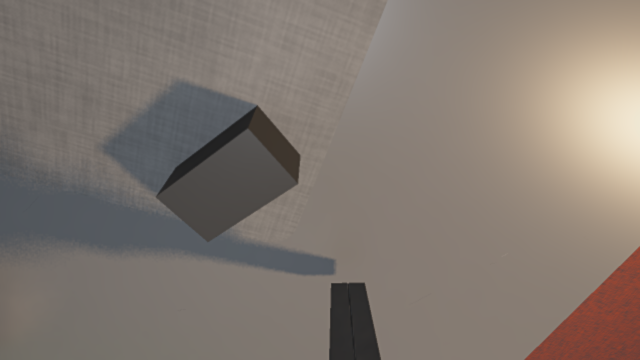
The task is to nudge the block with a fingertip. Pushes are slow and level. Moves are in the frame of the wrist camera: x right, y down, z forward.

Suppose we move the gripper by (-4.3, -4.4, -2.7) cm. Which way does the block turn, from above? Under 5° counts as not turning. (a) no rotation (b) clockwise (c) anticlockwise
b
